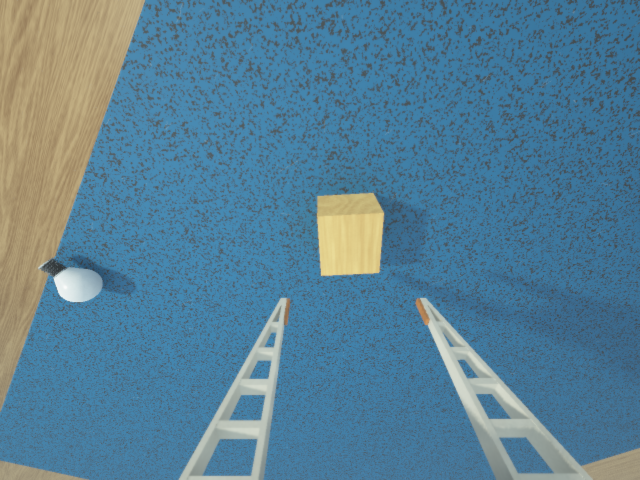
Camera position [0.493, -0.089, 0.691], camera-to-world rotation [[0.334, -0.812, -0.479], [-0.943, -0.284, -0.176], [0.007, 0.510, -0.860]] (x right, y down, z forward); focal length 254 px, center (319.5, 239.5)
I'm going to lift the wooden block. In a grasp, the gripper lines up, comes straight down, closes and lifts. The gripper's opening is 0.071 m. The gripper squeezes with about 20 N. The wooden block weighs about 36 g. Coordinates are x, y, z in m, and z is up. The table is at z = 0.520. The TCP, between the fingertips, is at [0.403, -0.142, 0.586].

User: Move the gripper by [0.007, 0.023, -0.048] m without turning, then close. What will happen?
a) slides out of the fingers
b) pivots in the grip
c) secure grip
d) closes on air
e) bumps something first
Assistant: e
